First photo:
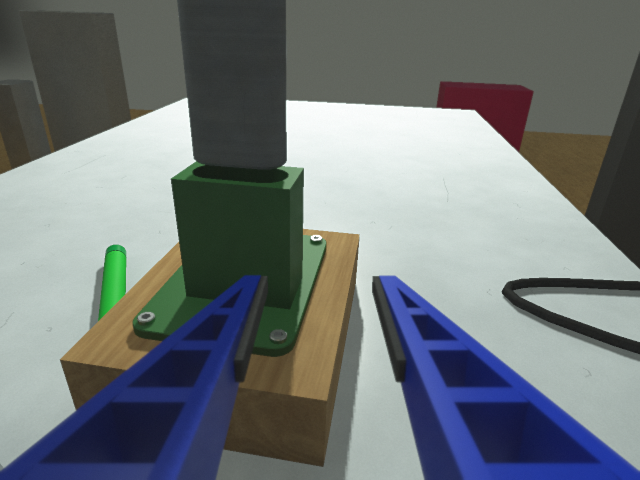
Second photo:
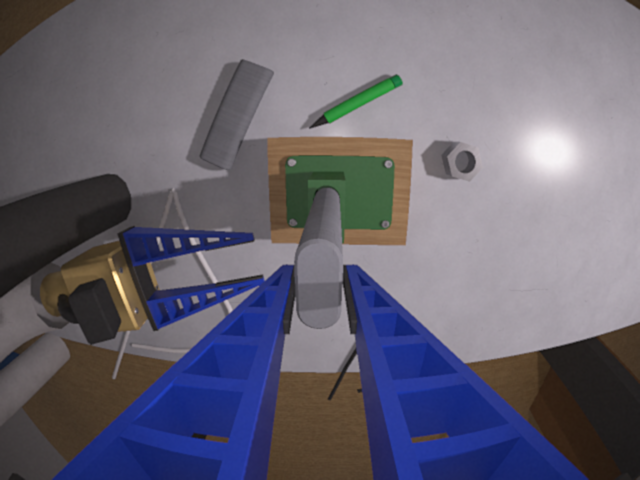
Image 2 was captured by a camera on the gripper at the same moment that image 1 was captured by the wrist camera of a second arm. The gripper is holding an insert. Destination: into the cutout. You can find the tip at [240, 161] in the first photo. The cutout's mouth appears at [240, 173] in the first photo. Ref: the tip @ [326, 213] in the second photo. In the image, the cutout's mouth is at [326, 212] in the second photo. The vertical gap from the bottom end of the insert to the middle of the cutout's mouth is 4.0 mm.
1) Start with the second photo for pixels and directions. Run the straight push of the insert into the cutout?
Yes. It's lined up and straight, so push it straight in.
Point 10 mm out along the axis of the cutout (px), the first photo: [238, 145]
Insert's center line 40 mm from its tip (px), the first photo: [233, 38]
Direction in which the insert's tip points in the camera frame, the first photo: [-0.03, 0.89, 0.45]
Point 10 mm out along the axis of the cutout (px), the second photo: [325, 216]
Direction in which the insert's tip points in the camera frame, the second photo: [0.05, -0.33, 0.94]
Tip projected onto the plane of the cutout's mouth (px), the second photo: [327, 212]
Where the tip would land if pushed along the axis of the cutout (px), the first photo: [240, 172]
